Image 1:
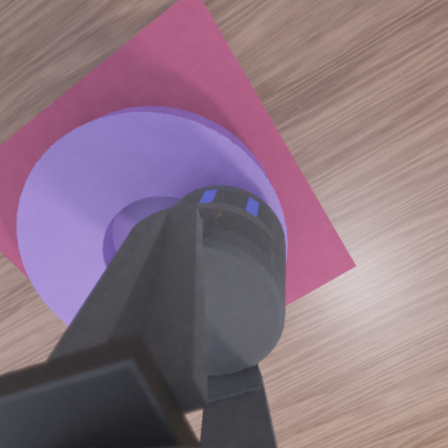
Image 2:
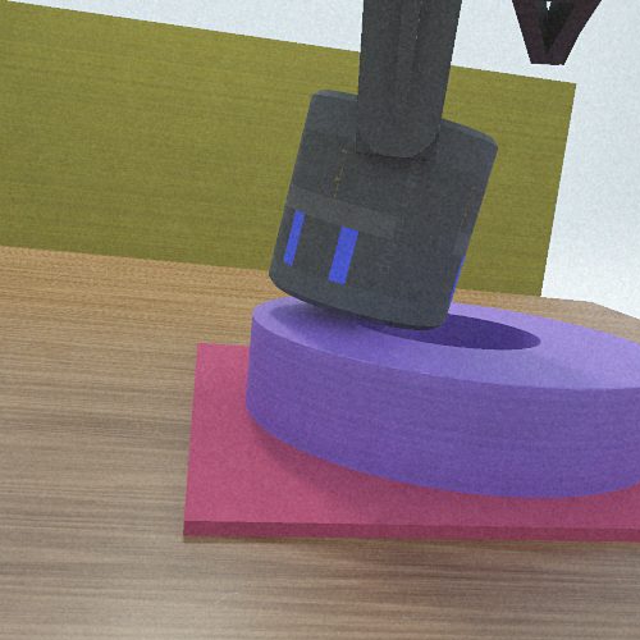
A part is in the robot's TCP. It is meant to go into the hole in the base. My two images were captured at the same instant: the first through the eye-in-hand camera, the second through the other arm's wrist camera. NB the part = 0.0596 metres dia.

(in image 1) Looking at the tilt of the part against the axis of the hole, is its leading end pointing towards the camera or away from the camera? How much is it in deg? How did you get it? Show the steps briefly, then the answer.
If it were straight, the part would be seen about 23° from end-on
It's seen about 27° from end-on
Its tail end leans 27 - 23 = 4° away from the camera, so its leading end points towards the camera
=> 4 degrees towards

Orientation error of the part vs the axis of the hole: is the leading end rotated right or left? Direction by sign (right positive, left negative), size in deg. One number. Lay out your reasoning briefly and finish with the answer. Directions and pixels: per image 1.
Leading end at [223, 244]
50 mm back along its center line: [205, 300]
If it were straight, that would be at [225, 297]
The difference has a component of 19.4 px left
At about 2.68 px/mm, that's 19.4 / 2.68 = 7.2 mm
Its tail end leans asin(7.2 / 50) = 8° that way, so its leading end points right
=> 8

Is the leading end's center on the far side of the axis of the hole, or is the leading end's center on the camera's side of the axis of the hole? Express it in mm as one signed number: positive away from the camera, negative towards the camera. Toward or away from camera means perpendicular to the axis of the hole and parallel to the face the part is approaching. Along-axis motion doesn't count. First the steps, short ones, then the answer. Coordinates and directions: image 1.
Image 1: leading end at [223, 244], hole at [165, 256]
Image 2: leading end at [355, 301], hole at [445, 327]
Let g be the gap along the axis, d the offset away from image 1's camera, and s the offset to the right in image 1
s ≈ 27.3 mm
In image 1 it looks -12.8 mm out along the axis: 0.44 g + 0.89 d - 0.14 s = -12.8
In image 2 it looks 4.3 mm out along the axis: 0.99 g + 0.15 d + 0.07 s = 4.3
Solving: g = 4.3 mm, d = -12.2 mm
=> -12.2
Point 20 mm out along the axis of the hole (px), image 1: [160, 274]
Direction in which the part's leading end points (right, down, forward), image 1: [0.11, -0.49, 0.87]
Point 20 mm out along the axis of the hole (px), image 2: [453, 266]
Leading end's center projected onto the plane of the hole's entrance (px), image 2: [354, 315]
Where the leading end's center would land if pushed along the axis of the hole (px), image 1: [223, 240]

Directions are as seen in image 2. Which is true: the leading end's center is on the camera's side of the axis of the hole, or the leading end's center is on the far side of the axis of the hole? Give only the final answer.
Far side

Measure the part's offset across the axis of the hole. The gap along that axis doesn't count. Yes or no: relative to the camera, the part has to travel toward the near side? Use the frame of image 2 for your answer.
Yes
